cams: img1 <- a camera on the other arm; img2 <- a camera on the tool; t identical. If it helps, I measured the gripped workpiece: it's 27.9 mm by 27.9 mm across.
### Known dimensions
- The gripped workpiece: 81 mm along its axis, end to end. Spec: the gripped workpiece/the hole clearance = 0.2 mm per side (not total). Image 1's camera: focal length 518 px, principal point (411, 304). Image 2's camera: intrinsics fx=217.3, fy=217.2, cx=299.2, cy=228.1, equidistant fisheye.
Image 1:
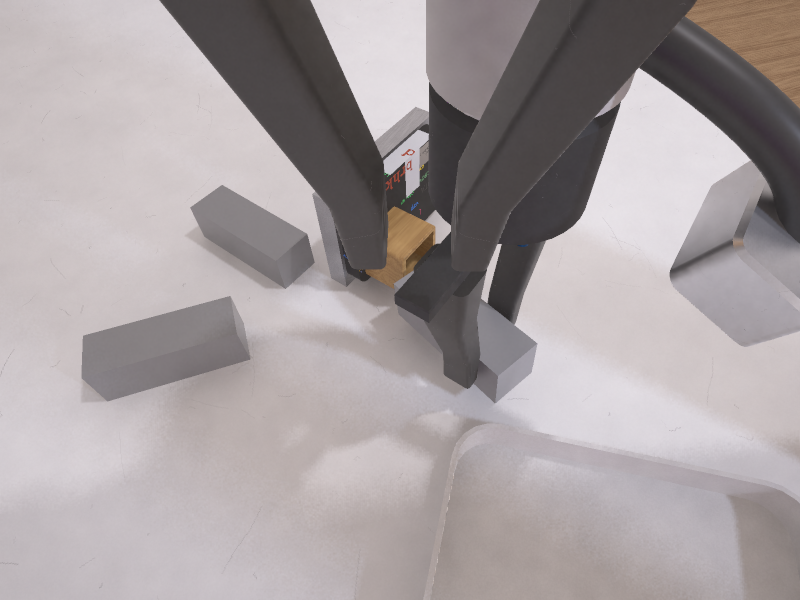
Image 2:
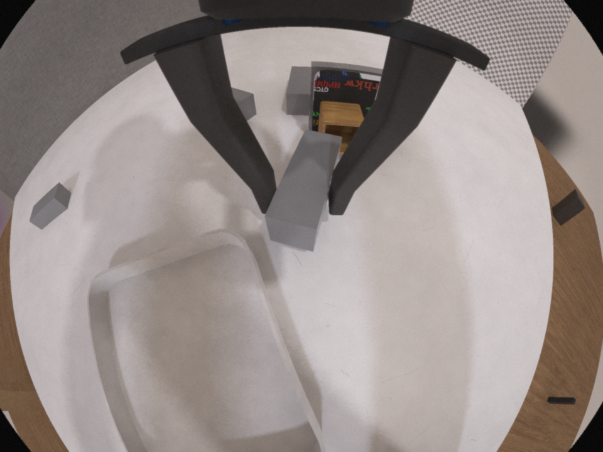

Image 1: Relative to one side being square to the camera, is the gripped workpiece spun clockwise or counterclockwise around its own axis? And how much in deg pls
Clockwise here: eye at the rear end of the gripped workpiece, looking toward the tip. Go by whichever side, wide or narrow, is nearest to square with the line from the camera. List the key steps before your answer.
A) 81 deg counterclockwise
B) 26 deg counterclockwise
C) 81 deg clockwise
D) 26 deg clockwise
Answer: Across its tip, its midline runs from (396, 299) to (432, 274)
Square to the camera, that would run from (399, 304) to (429, 269)
So it's rolled about 26° clockwise
So: D
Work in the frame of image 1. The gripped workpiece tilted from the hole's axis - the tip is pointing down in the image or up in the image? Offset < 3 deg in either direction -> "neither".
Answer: up
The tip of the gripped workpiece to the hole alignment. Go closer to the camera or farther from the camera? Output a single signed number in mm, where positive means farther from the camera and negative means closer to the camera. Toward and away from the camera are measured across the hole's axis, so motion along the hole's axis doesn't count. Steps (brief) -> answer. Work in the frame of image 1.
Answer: Image 1: tip at (414, 286), hole at (420, 261)
Image 2: tip at (322, 147), hole at (341, 139)
Let g be the gap along the axis, d the offset away from image 1's camera, and s the offset downward in image 1
s ≈ 15.1 mm
In image 1 it looks 4.0 mm out along the axis: 0.93 g + 0.38 d - 0.01 s = 4.0
In image 2 it looks 4.1 mm out along the axis: 0.66 g + 0.71 d + 0.24 s = 4.1
Solving: g = 6.8 mm, d = -5.6 mm
So: 5.6
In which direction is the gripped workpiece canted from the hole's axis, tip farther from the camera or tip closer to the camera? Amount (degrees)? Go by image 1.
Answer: 12 deg farther
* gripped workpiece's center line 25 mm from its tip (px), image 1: (442, 311)
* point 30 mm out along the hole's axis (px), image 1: (462, 283)
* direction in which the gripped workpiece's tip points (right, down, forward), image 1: [-0.64, -0.57, 0.52]
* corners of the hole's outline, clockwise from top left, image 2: (325, 124), (362, 127), (355, 152), (322, 150)
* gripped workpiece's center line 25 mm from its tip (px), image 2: (314, 168)
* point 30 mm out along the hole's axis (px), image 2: (345, 166)
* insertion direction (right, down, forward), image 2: [0.02, -0.90, 0.43]
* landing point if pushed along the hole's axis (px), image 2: (321, 141)
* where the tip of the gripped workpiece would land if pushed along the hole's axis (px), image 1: (405, 281)
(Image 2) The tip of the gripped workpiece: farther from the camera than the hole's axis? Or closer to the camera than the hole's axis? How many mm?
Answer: 0.6 mm farther
